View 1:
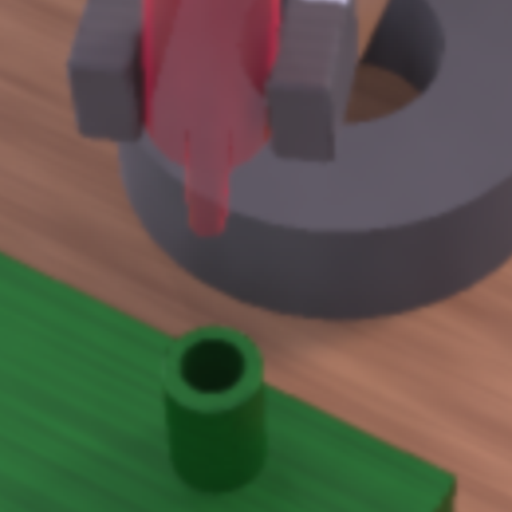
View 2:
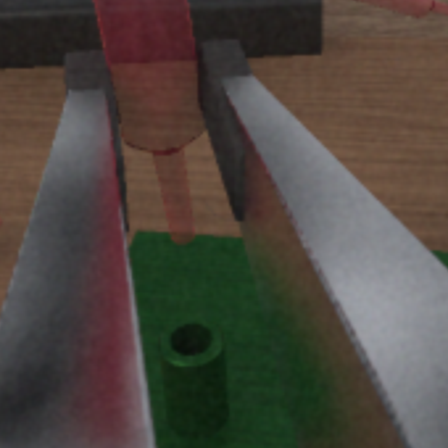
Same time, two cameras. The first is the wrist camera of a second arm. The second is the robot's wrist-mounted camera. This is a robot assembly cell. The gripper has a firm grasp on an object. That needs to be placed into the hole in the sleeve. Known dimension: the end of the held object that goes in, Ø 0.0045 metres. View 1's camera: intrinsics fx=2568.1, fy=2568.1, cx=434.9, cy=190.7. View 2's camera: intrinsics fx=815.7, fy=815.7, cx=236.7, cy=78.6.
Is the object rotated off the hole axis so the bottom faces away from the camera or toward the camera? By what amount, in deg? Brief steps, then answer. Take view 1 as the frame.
If it were straight, the object would be seen about 36° from end-on
It's seen about 32° from end-on
Its top leans 36 - 32 = 4° toward the camera, so its bottom points away from the camera
=> Away, 4°
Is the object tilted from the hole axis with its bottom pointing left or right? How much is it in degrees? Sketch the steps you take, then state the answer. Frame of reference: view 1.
Bottom at [206, 221]
30 mm back along its center line: [211, 44]
If it were straight, that would be at [192, 24]
The difference has a component of 16.5 px right
At about 11.15 px/mm, that's 16.5 / 11.15 = 1.5 mm
Its top leans asin(1.5 / 30) = 3° that way, so its bottom points left
=> Left, 3°
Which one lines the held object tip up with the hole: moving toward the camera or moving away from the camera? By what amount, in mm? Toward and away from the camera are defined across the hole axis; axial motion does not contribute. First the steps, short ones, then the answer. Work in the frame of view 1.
View 1: bottom at [206, 221], hole at [212, 366]
View 2: bottom at [183, 236], hole at [191, 339]
Let g be the gap along the axis, d the offset away from view 1's camera, and s the offset to the right in view 1
s ≈ 0.5 mm
In view 1 it looks 14.4 mm out along the axis: 0.55 g + 0.84 d = 14.4
In view 2 it looks 14.6 mm out along the axis: 0.71 g - 0.67 d - 0.23 s = 14.6
Solving: g = 22.8 mm, d = 2.2 mm
=> Toward, 2.2 mm
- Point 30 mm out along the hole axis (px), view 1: [199, 196]
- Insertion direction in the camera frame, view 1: [-0.03, 0.60, 0.80]
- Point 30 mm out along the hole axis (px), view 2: [177, 188]
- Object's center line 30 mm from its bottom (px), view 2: [150, 52]
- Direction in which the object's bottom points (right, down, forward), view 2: [0.12, 0.90, 0.41]
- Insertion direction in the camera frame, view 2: [0.04, 0.89, 0.46]
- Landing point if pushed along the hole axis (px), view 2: [193, 349]
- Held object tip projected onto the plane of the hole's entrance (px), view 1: [215, 348]
